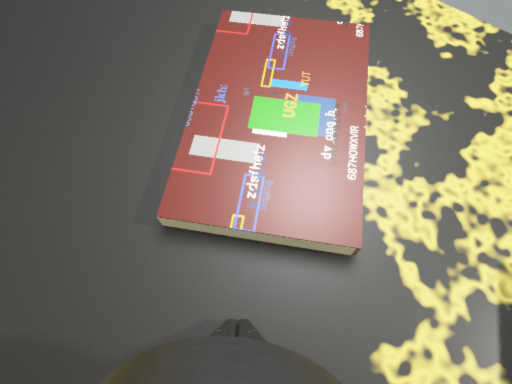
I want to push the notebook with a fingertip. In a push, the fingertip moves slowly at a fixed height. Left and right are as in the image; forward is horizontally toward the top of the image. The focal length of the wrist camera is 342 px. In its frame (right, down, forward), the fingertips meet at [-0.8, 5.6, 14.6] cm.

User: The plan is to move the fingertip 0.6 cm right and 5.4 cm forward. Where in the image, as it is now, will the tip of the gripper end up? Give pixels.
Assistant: [252, 208]

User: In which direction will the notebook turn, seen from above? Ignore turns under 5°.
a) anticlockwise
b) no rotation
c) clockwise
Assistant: b

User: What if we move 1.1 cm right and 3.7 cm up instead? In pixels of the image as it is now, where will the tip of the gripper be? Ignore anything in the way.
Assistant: [265, 313]

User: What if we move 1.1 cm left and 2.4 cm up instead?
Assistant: [204, 318]
